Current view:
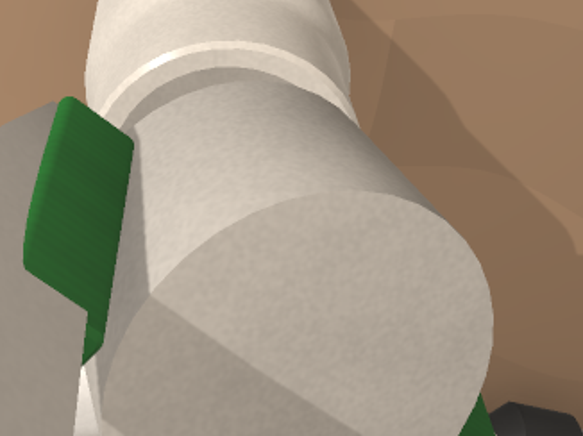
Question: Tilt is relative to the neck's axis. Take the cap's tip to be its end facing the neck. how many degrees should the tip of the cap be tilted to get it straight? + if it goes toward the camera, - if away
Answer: +3.3°

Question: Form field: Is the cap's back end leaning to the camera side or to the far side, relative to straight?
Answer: The back end leans 3.3° to the camera side.

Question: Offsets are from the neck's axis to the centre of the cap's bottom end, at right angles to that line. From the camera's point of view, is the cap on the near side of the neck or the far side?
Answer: The far side.

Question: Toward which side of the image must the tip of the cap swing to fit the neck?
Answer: Right
